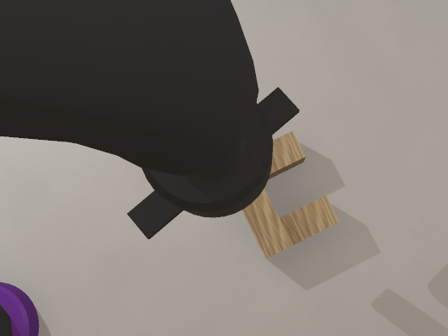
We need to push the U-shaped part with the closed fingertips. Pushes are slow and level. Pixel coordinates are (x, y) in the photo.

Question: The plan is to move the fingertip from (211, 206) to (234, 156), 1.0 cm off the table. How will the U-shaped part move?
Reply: It slides, and turns clockwise by about 20° (seen from above).
